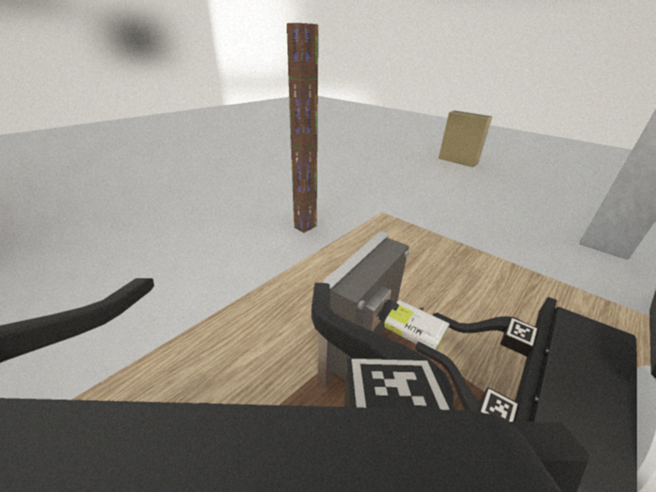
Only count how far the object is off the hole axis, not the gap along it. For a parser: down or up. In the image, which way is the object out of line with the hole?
up
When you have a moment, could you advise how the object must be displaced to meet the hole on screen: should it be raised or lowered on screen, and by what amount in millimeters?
Lowered, 2 mm
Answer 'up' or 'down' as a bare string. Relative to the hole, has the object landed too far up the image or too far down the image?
up
